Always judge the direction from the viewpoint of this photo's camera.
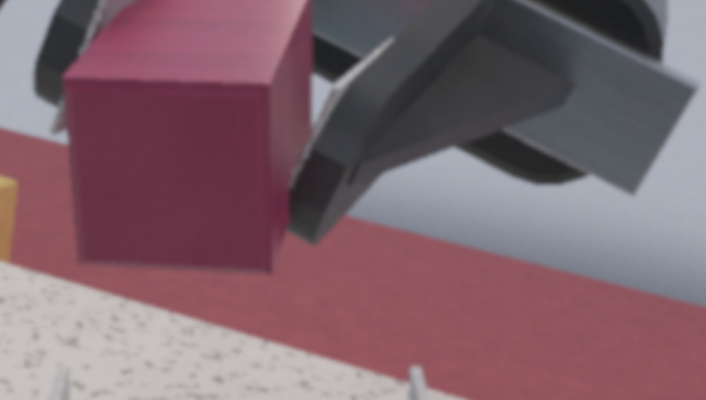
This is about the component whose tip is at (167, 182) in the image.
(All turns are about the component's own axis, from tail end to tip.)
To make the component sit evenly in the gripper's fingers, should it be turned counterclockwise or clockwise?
Clockwise
